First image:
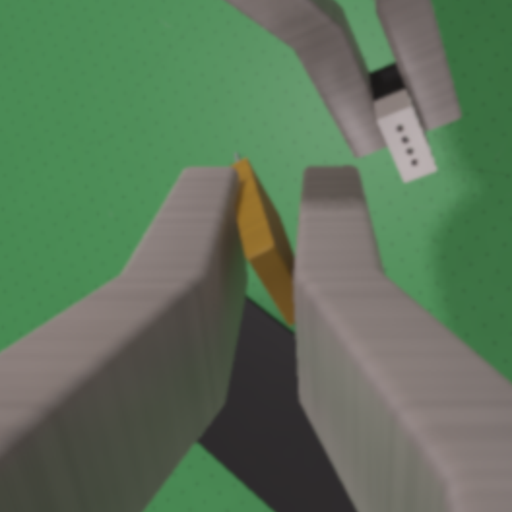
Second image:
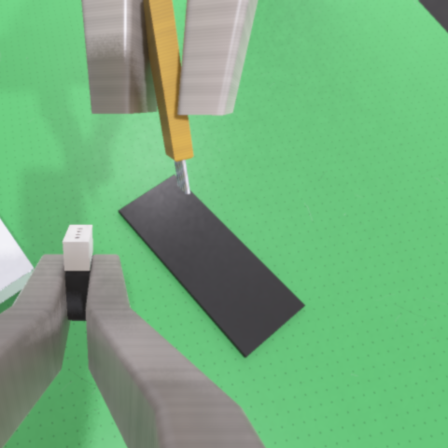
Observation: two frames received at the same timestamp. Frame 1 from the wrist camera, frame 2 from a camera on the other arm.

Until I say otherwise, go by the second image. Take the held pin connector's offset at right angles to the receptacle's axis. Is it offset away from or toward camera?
Toward
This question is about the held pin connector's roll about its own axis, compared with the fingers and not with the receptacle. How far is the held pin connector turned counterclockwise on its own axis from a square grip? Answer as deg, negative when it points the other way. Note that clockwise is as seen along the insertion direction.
24
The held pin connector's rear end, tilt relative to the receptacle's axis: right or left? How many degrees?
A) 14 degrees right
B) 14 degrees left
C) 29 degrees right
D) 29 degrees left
B
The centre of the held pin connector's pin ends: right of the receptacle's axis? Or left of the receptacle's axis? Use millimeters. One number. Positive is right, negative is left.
24.7
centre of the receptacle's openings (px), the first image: (407, 145)
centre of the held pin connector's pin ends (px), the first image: (248, 174)
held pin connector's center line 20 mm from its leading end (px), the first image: (265, 231)
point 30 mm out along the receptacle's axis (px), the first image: (431, 243)
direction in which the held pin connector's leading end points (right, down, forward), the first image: [-0.21, -0.41, 0.89]
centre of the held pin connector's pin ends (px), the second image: (183, 189)
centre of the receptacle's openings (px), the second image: (78, 232)
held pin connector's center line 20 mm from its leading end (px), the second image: (167, 85)
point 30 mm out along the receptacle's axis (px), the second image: (73, 108)
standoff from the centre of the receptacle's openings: 13.9 mm
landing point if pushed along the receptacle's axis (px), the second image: (178, 250)
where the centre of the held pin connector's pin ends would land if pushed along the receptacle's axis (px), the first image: (254, 135)
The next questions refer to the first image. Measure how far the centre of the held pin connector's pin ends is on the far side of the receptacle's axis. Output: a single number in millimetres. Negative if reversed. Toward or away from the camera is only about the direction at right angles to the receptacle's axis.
-3.2
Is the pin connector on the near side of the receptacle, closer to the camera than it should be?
Yes
